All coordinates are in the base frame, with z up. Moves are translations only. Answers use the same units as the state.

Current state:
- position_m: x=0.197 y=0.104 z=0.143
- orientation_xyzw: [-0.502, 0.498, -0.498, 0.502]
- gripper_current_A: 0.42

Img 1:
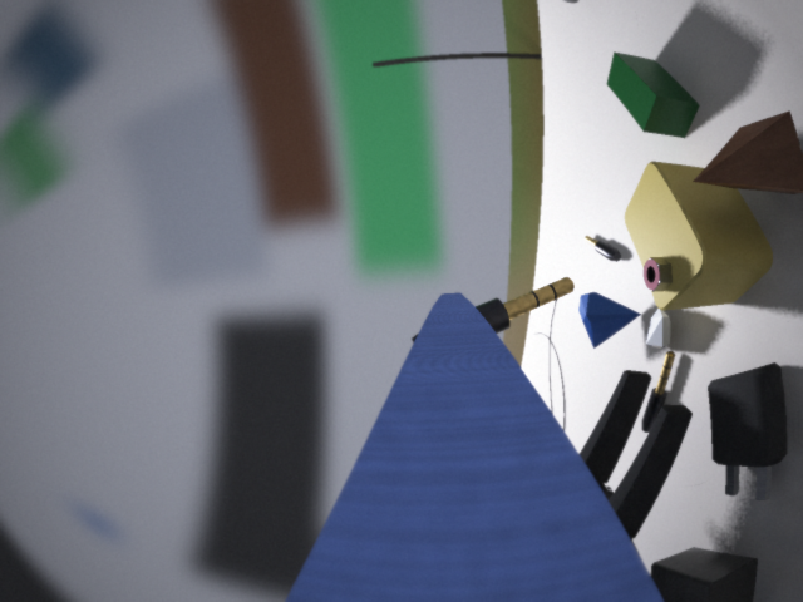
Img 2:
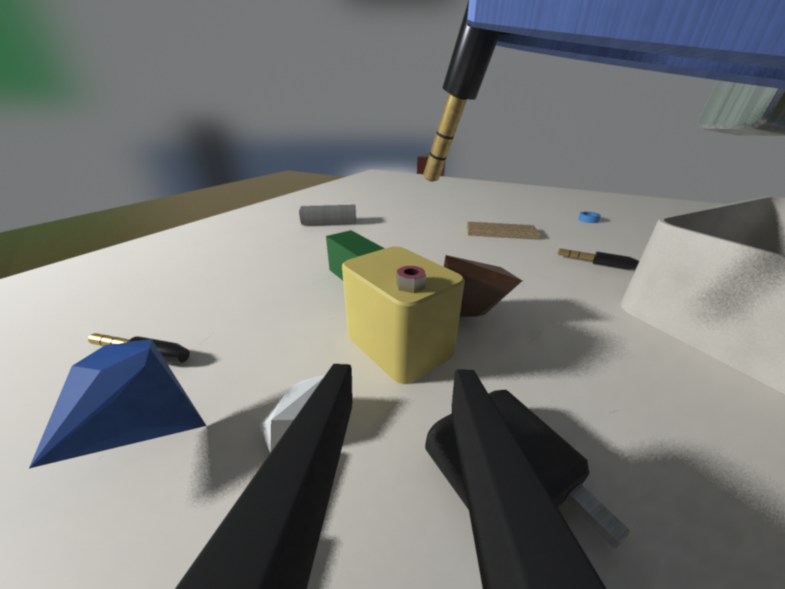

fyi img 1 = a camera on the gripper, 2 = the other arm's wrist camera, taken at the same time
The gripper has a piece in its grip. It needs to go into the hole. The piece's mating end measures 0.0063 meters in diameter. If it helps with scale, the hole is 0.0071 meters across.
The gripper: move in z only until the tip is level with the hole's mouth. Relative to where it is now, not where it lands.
x=0.000 y=0.000 z=-0.041
